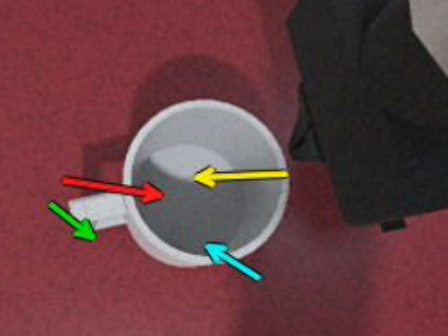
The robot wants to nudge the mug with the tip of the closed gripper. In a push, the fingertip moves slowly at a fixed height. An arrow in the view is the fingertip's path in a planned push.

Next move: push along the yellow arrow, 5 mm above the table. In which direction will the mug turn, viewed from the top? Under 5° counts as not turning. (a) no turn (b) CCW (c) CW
b
